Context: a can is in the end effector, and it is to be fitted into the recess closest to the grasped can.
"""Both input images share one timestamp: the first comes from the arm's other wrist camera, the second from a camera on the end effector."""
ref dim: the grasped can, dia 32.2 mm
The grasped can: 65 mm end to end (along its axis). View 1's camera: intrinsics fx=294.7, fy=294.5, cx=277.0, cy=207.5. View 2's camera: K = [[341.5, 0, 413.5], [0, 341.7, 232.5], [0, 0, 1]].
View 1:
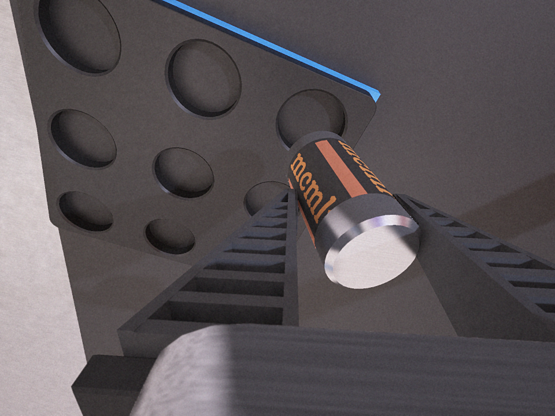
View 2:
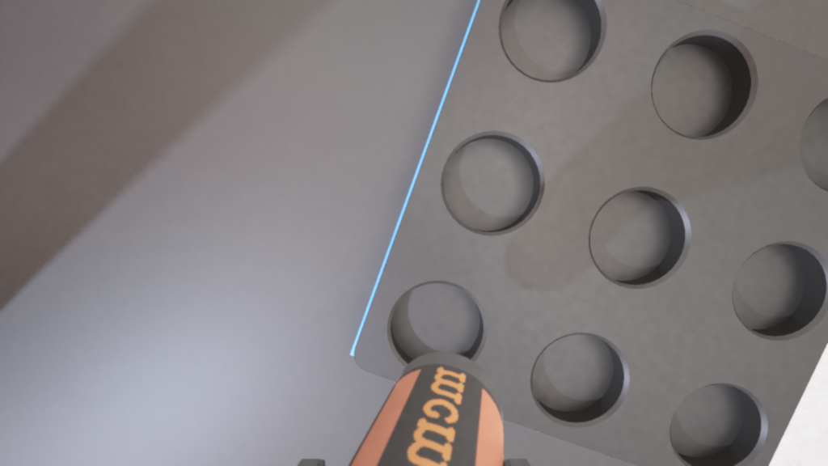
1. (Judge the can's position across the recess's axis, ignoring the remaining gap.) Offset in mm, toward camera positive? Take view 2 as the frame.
-3.0 mm
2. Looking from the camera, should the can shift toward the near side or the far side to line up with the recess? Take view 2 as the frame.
Near side
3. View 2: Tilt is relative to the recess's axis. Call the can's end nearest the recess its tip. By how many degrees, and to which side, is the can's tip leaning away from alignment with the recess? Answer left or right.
14 degrees, right
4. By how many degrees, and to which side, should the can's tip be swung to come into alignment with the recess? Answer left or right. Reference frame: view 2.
14 degrees, left
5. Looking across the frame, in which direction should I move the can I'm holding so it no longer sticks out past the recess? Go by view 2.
To the right.
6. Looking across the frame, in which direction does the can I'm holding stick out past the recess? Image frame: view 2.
To the left.
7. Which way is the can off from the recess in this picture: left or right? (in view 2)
left
